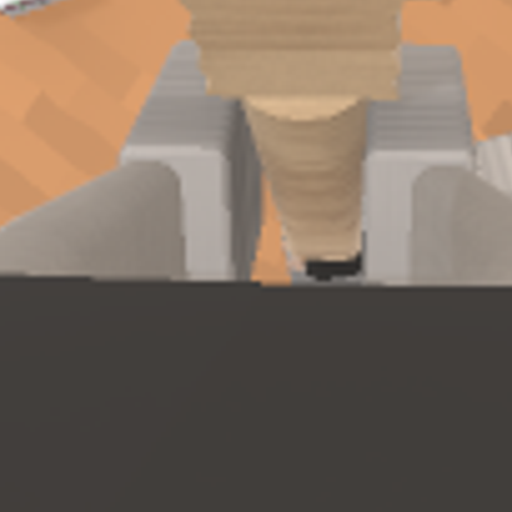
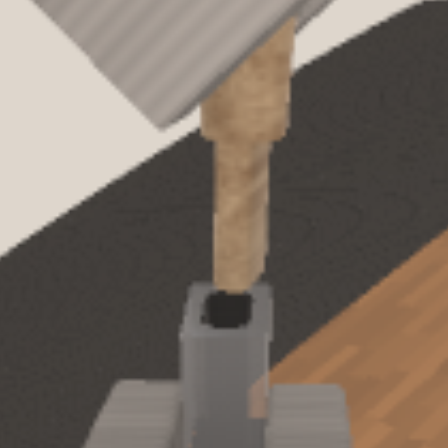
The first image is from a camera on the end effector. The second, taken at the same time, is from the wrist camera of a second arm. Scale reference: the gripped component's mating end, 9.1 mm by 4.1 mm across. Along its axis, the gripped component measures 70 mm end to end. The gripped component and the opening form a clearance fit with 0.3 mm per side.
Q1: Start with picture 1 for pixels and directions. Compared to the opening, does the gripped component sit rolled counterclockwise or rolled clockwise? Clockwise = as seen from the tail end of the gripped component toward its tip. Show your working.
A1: Across its tip, its midline runs from (287, 243) to (359, 244)
Matched to the opening, that would run from (288, 251) to (358, 236)
So it's rolled about 14° clockwise
Final answer: clockwise
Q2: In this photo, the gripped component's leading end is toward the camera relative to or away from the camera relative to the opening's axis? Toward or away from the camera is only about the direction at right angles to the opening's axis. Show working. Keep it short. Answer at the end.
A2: Picture 1: tip at (323, 244), opening at (345, 255)
Picture 2: tip at (239, 276), opening at (227, 308)
Let g be the gap along the axis, d the offset away from picture 1's camera, and s the offset to the right in picture 1
s ≈ -2.4 mm
In picture 1 it looks 1.5 mm out along the axis: 0.28 g + 0.96 d + 0.03 s = 1.5
In picture 2 it looks 3.4 mm out along the axis: 0.91 g - 0.08 d - 0.4 s = 3.4
Solving: g = 2.8 mm, d = 0.8 mm
Final answer: away
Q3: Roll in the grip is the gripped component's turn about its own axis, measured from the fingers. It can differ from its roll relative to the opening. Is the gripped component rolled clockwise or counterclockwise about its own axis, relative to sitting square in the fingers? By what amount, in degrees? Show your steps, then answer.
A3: Across its tip, its midline runs from (287, 243) to (359, 244)
Square in the fingers, that would run from (287, 243) to (359, 244)
So it's rolled about 0°
Final answer: 0°
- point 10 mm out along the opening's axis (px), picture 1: (343, 230)
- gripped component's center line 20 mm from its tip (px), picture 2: (245, 95)
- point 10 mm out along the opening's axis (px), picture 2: (227, 220)
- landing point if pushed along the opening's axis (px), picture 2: (239, 300)
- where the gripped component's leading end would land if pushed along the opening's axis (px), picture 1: (324, 250)
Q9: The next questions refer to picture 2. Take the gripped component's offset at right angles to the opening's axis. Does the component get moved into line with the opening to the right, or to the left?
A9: left
